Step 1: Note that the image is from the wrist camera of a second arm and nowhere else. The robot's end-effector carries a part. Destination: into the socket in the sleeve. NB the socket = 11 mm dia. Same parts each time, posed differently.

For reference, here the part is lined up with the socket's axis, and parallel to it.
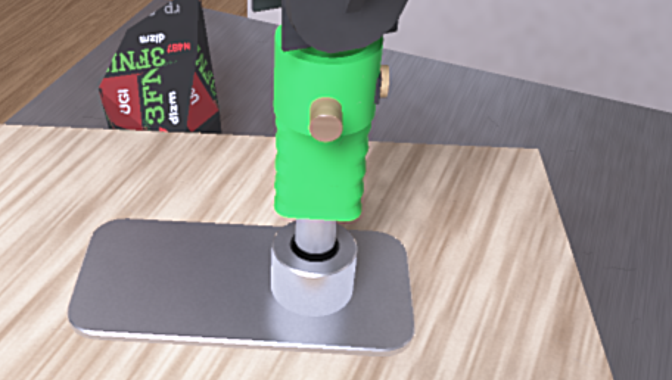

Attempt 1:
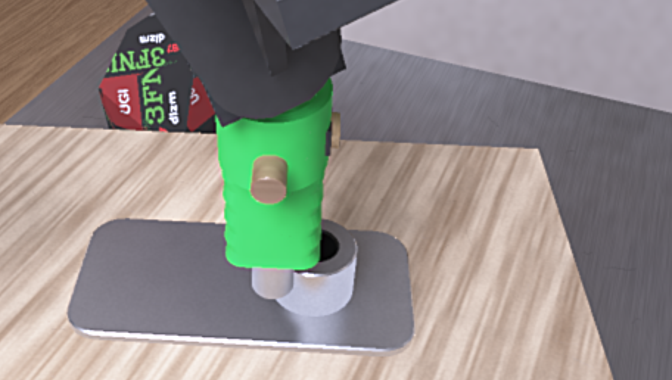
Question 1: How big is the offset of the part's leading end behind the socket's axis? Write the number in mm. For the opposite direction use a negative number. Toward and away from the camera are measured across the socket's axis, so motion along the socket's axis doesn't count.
-15.3
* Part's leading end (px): (272, 283)
